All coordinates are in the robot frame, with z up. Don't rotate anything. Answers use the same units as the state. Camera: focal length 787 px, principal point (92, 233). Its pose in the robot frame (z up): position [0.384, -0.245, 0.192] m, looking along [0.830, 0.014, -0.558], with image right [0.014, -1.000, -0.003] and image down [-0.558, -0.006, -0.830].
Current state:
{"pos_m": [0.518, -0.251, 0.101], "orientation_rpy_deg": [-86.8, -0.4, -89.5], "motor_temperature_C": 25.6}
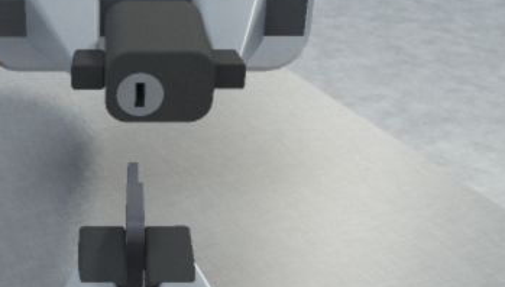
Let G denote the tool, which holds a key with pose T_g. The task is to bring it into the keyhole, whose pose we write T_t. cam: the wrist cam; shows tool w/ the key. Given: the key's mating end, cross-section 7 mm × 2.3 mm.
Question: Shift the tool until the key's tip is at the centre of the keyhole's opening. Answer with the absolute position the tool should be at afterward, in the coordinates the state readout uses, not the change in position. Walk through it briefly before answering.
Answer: Now at [0.518, -0.251, 0.101]
Move by [0.040, -0.003, 0.000]
x: 0.518 + 0.040 = 0.558
y: -0.251 - 0.003 = -0.254
z: 0.101 + 0.000 = 0.101
So: [0.558, -0.254, 0.101]
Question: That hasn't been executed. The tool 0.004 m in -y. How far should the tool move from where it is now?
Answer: [0.000, -0.004, 0.000]
